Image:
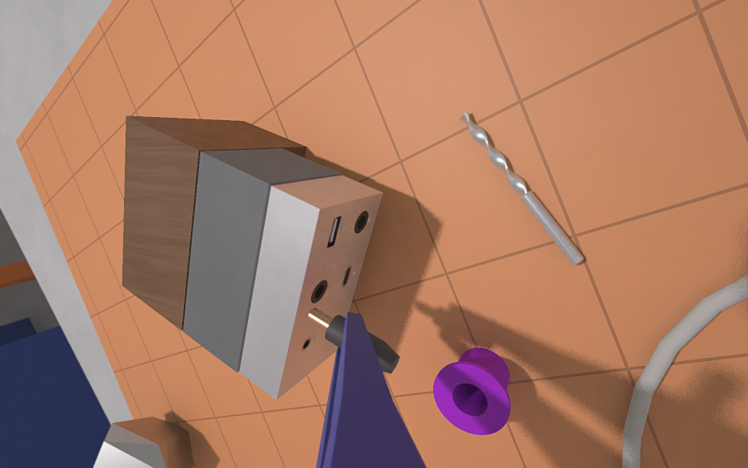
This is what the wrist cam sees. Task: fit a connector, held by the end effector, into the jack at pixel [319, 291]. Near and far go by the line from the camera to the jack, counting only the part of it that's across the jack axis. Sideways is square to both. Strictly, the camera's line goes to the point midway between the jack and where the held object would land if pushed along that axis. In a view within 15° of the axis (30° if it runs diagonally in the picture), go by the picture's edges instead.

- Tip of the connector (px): (310,313)
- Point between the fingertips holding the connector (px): (348,331)
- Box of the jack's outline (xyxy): [314, 284, 324, 298]
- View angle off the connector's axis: 65°
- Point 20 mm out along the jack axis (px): (360,315)
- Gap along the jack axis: 3.0 mm
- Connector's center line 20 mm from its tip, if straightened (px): (352,339)
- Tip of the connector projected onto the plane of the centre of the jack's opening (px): (304,309)

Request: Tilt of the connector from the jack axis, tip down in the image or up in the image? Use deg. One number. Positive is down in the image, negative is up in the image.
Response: 0

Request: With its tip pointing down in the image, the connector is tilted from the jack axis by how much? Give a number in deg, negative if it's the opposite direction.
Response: 0

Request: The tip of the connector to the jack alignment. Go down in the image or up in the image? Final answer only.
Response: Up

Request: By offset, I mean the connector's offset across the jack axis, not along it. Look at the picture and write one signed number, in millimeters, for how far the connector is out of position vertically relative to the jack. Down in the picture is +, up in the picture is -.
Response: +8.8 mm

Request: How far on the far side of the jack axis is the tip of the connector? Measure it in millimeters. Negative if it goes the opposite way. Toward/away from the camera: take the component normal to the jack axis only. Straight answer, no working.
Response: -2.9
